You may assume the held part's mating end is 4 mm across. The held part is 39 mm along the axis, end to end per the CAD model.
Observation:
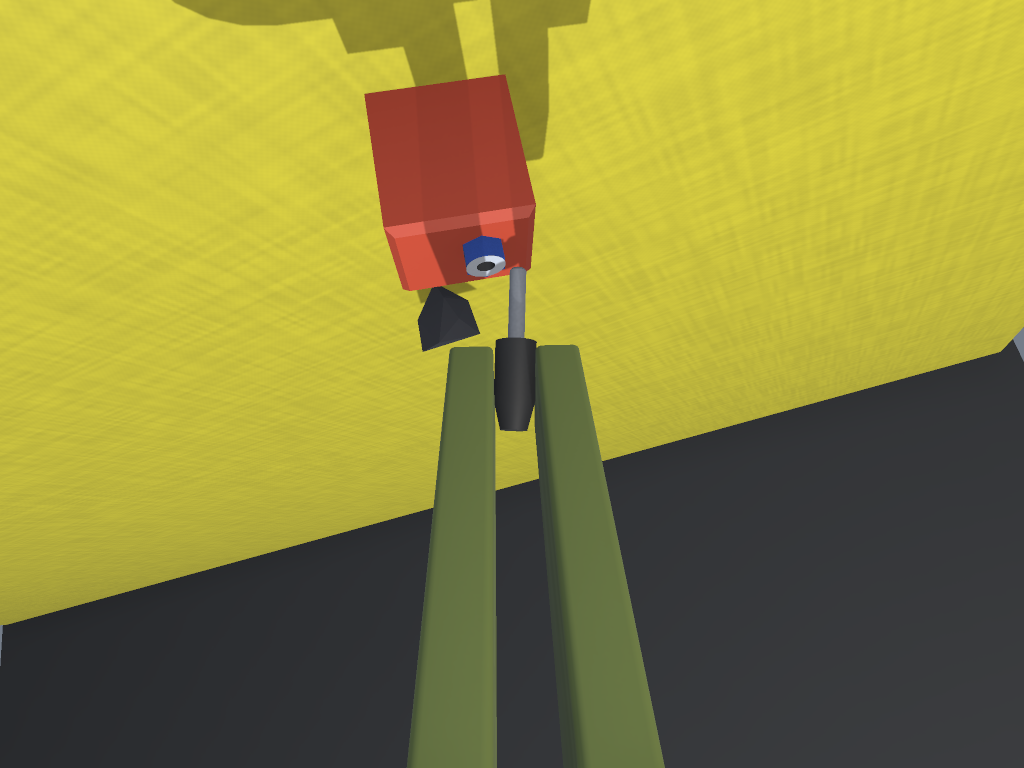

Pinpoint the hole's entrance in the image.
(485, 266)

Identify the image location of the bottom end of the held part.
(518, 268)

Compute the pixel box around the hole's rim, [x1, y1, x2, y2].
[476, 261, 495, 271]

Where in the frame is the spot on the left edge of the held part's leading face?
(512, 268)

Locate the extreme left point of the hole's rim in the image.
(476, 268)

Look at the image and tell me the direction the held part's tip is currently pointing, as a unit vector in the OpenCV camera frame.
[0.03, -0.99, 0.13]

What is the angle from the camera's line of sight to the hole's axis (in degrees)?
61

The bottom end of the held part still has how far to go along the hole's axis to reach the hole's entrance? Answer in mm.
3.2 mm

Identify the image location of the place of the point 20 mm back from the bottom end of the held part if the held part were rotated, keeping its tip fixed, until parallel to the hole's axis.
(534, 343)

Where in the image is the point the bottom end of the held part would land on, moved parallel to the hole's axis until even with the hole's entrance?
(515, 257)

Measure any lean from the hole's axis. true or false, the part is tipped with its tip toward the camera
true

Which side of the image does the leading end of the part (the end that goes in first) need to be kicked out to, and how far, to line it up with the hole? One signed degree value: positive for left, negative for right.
13°

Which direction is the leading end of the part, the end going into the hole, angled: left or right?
right

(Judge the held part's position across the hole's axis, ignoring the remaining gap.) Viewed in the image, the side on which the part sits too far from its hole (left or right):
Right

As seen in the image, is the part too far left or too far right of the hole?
Too far right

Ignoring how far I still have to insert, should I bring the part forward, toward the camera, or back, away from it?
I should bring it back.

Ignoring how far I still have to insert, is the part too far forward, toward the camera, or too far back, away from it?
It's too far forward.
